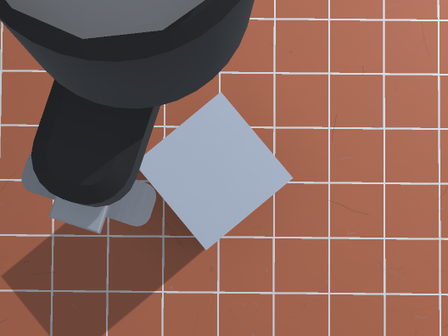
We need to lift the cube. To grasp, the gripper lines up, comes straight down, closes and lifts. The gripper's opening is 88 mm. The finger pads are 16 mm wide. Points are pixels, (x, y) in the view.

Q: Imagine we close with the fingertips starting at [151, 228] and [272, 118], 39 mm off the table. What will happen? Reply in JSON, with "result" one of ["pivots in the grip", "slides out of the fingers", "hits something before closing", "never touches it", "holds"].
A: {"result": "holds"}
